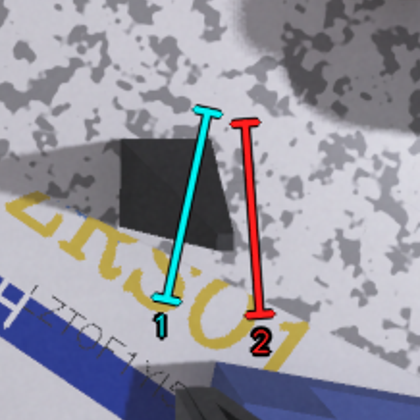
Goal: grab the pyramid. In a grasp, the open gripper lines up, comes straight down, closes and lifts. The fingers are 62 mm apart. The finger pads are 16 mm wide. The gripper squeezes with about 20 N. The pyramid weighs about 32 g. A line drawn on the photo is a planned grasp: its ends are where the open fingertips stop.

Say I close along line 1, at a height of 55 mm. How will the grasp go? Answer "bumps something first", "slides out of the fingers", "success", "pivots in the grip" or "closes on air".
success
